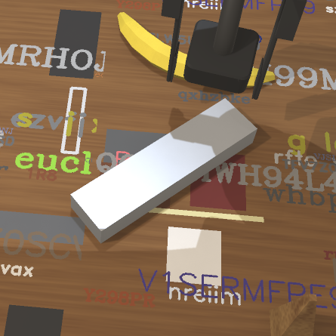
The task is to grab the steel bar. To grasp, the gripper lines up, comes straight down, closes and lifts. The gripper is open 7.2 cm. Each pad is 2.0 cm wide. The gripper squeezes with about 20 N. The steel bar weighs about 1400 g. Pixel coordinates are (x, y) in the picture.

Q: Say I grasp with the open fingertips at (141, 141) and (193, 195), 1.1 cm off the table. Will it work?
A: Yes.
